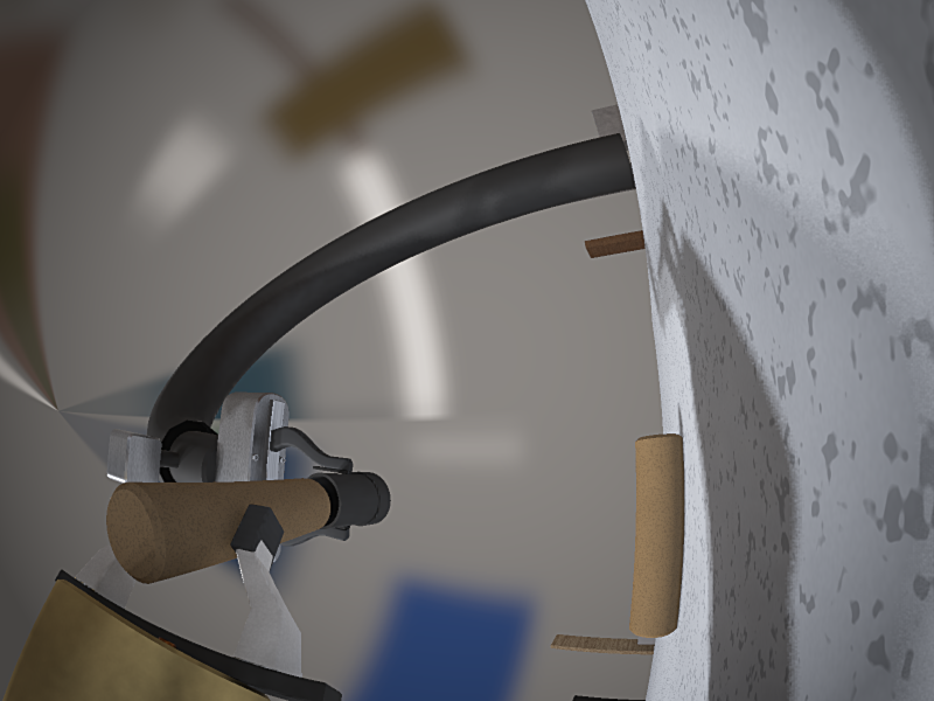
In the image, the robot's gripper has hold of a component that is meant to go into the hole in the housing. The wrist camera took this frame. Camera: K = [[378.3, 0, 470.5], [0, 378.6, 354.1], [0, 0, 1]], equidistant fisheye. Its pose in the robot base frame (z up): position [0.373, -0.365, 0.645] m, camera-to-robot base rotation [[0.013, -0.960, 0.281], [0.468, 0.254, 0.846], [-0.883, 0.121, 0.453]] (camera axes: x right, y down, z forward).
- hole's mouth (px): (319, 501)
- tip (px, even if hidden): (307, 504)
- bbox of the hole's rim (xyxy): [302, 475, 338, 526]
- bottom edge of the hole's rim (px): (322, 526)
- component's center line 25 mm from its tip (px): (283, 509)
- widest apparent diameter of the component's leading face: 46 px
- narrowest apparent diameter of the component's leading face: 39 px
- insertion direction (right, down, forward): [0.36, 0.27, 0.89]
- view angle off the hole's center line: 44°
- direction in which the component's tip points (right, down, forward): [0.05, 0.27, 0.96]
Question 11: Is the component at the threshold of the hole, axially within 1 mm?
no
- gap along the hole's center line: 11.5 mm
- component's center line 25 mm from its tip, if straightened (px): (271, 505)
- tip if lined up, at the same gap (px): (304, 501)
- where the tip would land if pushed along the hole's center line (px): (322, 503)
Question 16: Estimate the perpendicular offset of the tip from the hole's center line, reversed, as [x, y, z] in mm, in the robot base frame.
[1.3, -0.2, 2.1]
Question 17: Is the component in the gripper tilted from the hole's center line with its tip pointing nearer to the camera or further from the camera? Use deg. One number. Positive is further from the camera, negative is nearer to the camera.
18
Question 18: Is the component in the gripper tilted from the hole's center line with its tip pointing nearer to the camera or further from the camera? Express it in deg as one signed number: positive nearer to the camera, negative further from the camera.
-18
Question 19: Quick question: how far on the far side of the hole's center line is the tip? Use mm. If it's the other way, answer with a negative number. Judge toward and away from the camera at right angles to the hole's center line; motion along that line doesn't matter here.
-1.9
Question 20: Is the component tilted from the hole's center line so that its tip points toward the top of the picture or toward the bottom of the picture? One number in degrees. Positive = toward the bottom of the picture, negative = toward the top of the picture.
-4
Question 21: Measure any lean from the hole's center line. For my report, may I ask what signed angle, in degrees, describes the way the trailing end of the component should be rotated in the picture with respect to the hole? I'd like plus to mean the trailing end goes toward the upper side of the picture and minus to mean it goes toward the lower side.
+4°
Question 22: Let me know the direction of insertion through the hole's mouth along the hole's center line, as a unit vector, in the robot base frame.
[-0.01, 0.99, 0.12]
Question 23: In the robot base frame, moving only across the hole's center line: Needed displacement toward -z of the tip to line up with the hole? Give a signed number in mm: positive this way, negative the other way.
-2.1
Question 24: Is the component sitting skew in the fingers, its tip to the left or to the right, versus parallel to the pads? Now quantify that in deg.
3° right
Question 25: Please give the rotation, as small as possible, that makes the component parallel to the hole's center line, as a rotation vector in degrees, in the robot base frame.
[-19, 0, 1]
